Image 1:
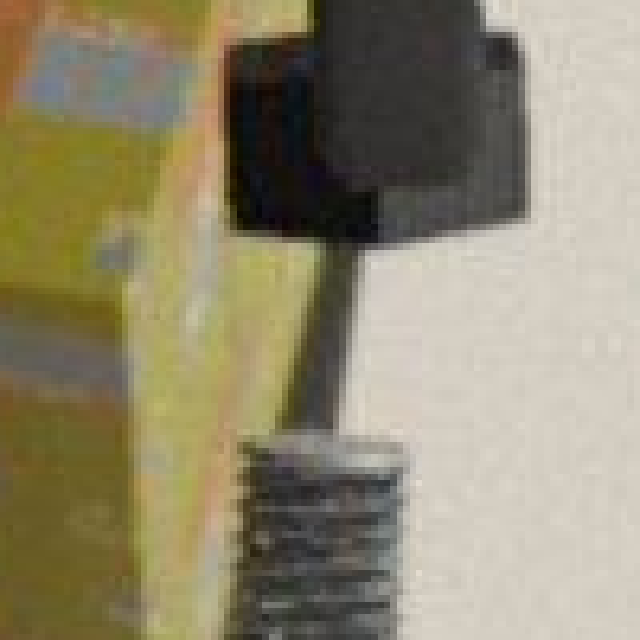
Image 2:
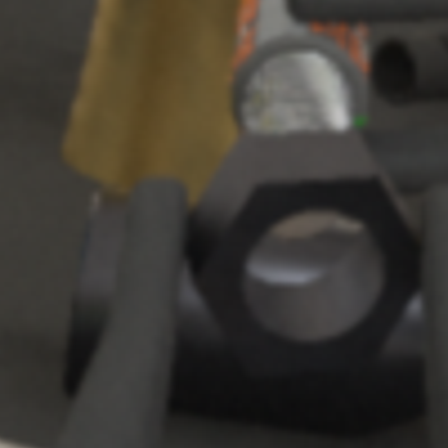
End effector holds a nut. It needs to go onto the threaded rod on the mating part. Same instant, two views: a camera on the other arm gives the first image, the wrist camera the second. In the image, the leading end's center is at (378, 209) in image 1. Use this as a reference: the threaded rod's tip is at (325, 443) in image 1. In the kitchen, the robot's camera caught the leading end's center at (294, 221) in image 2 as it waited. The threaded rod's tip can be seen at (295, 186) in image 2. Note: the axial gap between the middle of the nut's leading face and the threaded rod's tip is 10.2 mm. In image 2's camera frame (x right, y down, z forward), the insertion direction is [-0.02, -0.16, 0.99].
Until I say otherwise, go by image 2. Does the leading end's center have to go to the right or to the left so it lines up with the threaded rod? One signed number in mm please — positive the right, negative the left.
-0.1
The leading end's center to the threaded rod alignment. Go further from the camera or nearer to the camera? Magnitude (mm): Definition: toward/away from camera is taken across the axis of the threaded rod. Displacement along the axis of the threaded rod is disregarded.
1.8 mm further
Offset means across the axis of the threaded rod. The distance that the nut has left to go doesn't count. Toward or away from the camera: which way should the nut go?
Away from the camera
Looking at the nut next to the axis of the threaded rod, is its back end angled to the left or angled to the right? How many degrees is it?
11° right
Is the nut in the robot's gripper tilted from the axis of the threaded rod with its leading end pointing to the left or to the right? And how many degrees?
11° left
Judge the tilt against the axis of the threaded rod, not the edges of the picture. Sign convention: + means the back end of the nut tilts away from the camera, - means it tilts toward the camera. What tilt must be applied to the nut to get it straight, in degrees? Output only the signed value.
-5
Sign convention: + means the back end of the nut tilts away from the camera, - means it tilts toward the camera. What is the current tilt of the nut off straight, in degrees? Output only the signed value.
+5
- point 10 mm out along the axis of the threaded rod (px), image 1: (337, 211)
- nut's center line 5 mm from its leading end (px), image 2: (309, 261)
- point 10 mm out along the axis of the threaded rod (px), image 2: (292, 247)
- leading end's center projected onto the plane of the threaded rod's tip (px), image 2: (297, 160)
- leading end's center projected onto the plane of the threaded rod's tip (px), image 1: (366, 445)
